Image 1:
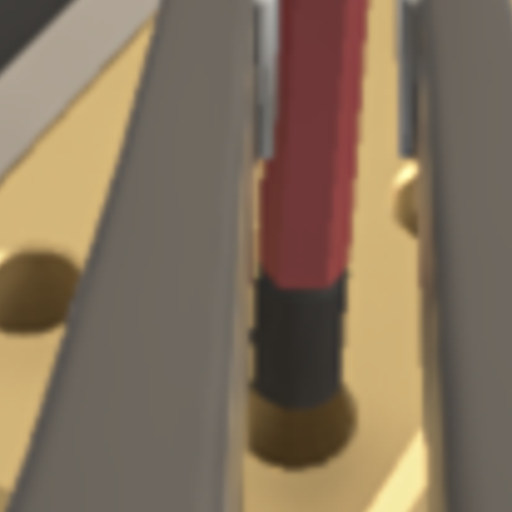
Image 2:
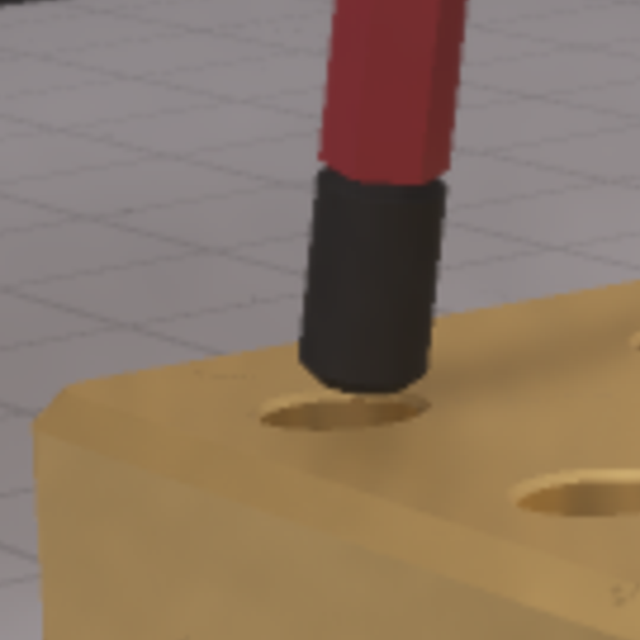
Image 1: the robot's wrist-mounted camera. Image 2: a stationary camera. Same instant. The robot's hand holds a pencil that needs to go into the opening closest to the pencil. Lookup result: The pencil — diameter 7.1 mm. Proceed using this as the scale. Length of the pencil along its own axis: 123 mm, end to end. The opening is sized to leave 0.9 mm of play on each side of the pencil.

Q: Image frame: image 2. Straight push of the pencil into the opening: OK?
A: Not yet. Swing the pencil's top 8° to the left and 8° further from the camera, pivoting on its lower end. Move the pencil 1.2 mm to the left and 0.7 mm further from the camera. Then slide it straight in.
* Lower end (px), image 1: [295, 387]
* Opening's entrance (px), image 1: [294, 416]
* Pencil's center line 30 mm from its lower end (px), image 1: [315, 64]
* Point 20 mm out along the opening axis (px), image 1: [292, 246]
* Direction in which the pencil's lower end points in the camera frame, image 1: [-0.06, 0.90, 0.44]
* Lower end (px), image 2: [361, 378]
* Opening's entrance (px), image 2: [340, 408]
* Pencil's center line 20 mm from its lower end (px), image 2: [398, 29]
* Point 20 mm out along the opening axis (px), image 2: [322, 48]
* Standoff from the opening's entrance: 1.8 mm
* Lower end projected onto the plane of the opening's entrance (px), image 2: [362, 410]
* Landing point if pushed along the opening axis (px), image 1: [295, 401]
